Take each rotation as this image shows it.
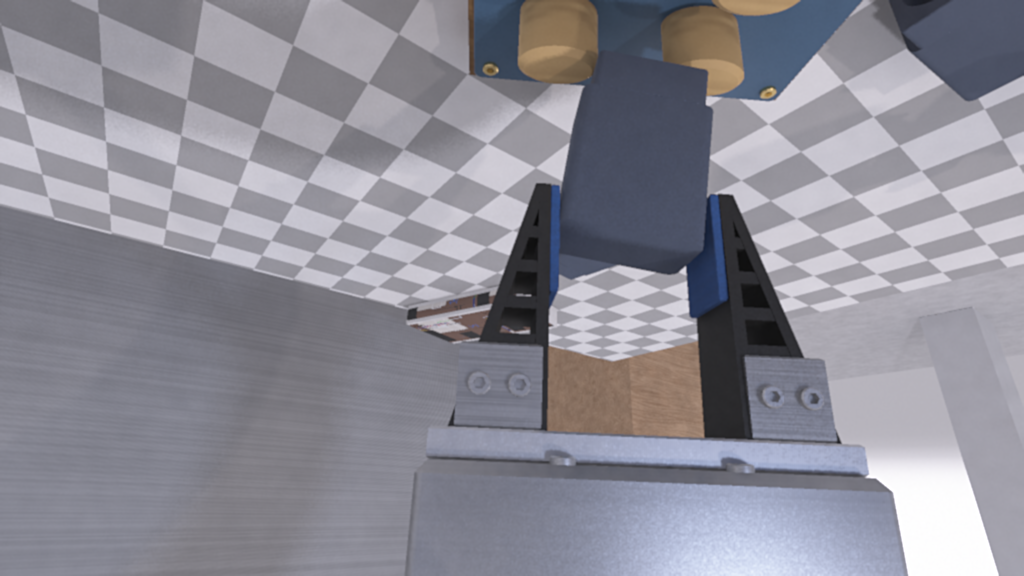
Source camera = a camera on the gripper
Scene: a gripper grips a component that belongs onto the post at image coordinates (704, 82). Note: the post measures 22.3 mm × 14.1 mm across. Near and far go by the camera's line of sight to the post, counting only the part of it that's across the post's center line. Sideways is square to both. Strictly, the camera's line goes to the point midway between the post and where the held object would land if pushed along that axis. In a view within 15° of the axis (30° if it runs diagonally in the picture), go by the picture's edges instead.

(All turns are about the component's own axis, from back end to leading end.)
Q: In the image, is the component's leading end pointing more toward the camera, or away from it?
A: away
